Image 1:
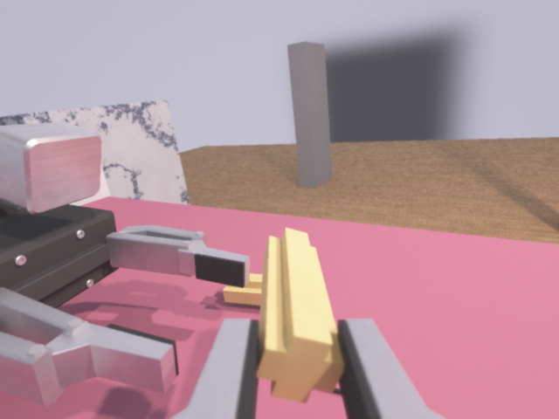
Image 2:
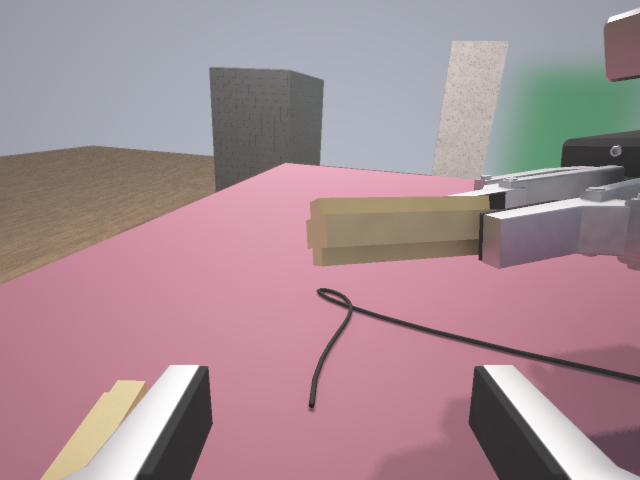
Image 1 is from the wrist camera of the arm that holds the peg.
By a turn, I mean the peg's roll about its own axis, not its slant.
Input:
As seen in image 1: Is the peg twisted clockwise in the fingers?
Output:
Yes
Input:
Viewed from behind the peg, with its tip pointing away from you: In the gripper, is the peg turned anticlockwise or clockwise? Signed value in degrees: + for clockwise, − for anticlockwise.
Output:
+16
